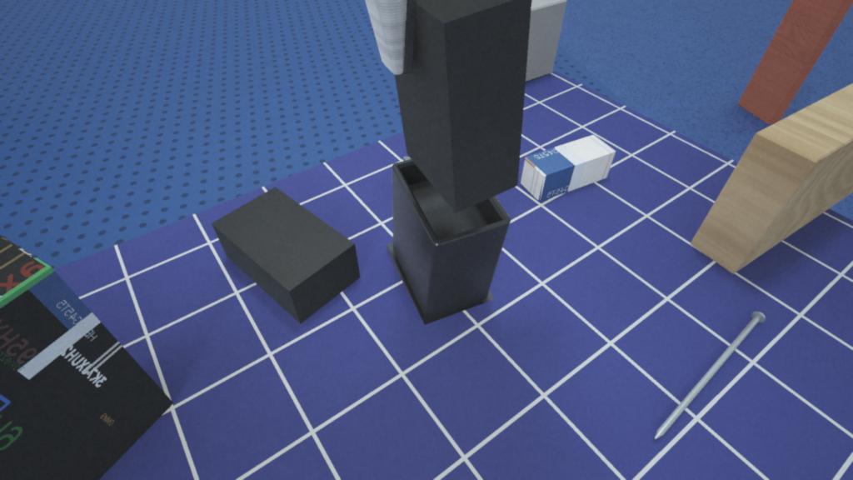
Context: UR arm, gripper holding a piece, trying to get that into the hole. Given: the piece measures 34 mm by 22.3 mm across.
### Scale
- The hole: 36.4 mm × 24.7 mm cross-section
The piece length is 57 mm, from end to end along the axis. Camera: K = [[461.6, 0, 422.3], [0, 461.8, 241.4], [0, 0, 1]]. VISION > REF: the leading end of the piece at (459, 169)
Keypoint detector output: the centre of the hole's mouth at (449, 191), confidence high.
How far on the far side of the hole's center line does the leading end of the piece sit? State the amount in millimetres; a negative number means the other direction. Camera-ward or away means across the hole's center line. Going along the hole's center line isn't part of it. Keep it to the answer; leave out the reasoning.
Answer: -4.6

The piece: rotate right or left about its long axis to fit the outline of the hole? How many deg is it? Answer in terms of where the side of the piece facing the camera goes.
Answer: left, 4.3°

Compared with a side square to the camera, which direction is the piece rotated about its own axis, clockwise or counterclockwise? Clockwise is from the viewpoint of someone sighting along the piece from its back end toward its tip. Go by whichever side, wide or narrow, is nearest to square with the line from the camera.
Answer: counterclockwise

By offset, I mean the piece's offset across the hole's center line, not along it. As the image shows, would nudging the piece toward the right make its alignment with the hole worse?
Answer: Yes

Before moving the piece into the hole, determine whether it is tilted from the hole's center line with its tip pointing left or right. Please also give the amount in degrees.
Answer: right, 8.6°

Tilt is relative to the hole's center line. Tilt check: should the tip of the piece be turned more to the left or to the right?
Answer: left

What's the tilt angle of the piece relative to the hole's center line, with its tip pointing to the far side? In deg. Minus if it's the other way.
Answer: -2.8

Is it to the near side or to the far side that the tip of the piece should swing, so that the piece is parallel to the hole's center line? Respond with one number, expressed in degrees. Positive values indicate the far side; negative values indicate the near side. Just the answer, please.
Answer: 2.8

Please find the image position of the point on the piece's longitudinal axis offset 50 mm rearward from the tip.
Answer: (451, 13)

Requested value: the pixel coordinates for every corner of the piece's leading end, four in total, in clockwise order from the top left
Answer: (406, 154), (462, 131), (517, 185), (455, 213)

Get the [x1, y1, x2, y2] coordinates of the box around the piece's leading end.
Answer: [406, 131, 517, 213]

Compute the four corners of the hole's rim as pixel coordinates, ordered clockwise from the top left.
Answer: (399, 166), (458, 151), (503, 217), (438, 238)

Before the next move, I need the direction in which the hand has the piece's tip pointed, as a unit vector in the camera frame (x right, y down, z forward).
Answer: [0.10, 0.65, 0.75]

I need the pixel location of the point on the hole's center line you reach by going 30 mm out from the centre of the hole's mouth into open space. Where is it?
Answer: (457, 124)

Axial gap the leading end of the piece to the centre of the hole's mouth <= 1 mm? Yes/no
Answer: no

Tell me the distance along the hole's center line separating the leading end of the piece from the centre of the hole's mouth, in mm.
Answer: 15.9 mm

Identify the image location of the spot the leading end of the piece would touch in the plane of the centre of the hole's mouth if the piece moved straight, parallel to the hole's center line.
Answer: (454, 201)

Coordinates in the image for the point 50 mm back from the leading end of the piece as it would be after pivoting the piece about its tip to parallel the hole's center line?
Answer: (481, 19)
